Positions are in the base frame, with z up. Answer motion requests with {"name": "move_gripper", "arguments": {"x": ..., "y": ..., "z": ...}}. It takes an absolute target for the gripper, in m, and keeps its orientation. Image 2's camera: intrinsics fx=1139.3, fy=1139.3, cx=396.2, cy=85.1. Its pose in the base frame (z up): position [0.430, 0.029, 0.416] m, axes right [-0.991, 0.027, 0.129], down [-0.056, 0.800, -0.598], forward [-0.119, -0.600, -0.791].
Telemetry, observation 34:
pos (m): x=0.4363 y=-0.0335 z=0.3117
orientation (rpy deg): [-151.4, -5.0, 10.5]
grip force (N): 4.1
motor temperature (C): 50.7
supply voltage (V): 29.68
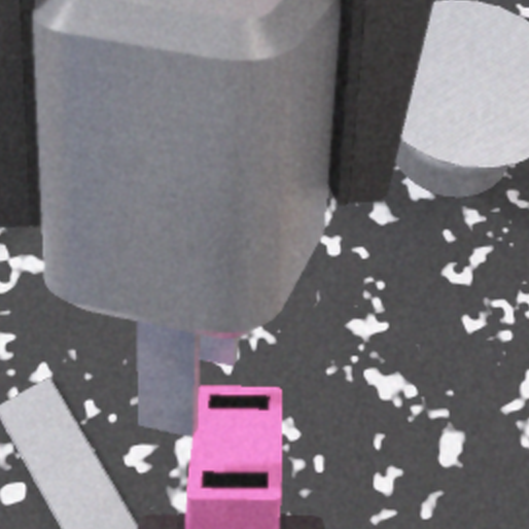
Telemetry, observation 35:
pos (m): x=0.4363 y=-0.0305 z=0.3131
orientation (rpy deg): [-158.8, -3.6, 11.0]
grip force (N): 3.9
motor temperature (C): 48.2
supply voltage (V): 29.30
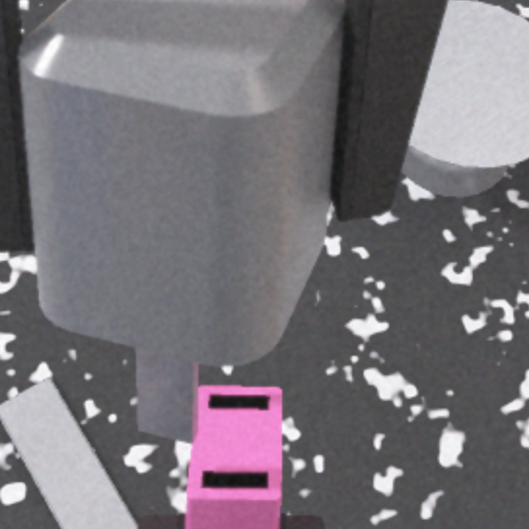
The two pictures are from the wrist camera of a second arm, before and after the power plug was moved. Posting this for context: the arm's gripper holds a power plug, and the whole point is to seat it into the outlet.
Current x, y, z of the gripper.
x=0.4363 y=-0.0305 z=0.3131
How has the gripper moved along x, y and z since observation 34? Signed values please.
x=0.0000 y=0.0030 z=0.0014
